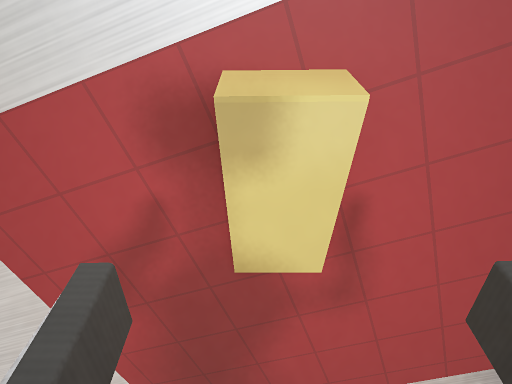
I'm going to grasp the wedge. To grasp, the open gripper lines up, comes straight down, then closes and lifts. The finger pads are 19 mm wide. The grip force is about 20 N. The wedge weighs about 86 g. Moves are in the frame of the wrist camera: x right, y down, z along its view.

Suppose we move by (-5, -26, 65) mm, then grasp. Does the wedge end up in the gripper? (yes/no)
yes
